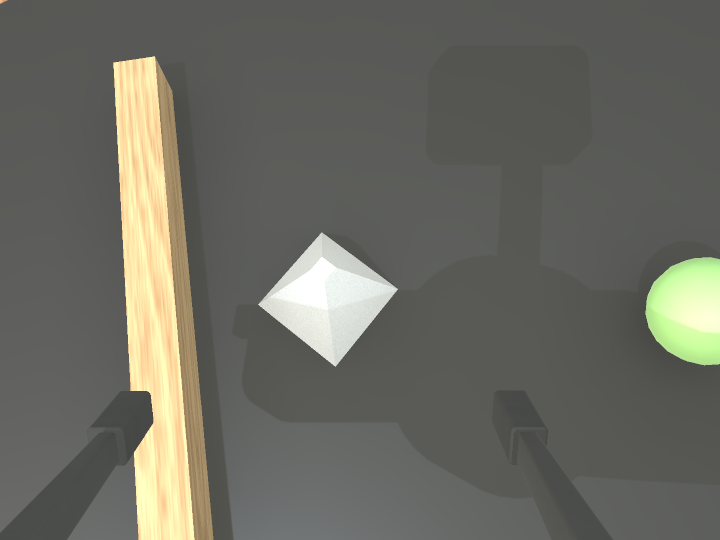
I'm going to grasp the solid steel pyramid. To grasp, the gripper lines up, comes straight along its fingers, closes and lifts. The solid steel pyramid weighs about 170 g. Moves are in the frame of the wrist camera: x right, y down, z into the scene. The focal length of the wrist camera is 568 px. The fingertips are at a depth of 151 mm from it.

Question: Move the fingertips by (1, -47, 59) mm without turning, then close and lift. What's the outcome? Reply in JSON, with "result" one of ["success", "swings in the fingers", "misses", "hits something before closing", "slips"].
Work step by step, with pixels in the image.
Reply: Open fingertips: (213, 241) and (457, 241)
Their height above the table: 26 mm
Way in: clear.
The fingers overlap it by 13 mm from their tips.
They meet a corner or a slope.
That's too steep for friction to hold.
Answer: {"result": "slips"}
